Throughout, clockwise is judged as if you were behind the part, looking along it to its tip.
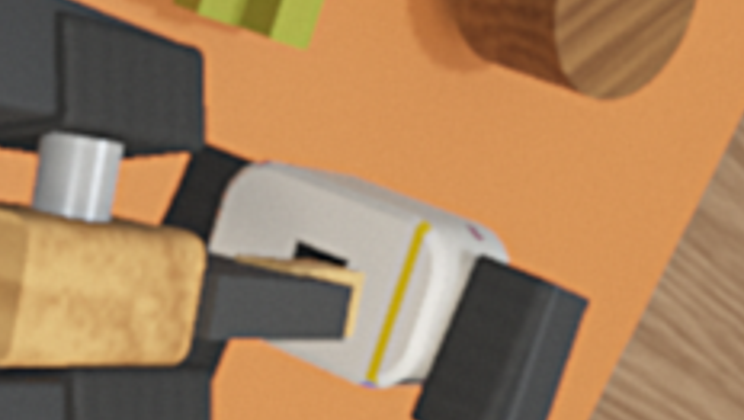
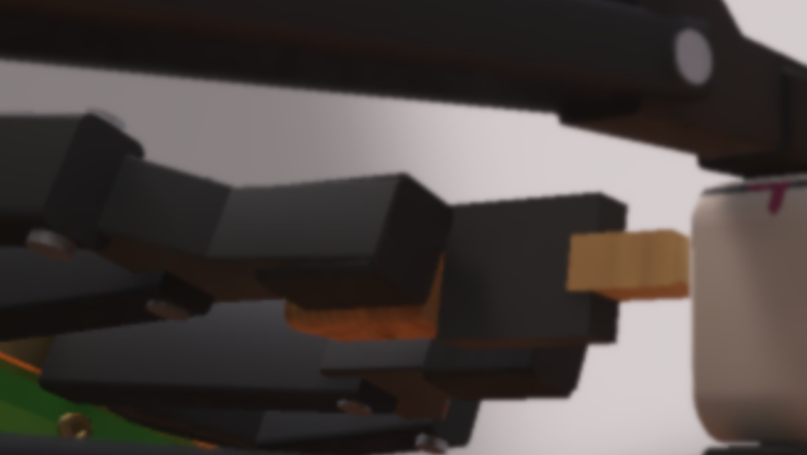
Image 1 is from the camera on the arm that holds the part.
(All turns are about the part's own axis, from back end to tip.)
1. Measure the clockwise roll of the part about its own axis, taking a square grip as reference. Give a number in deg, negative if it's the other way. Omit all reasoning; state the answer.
14
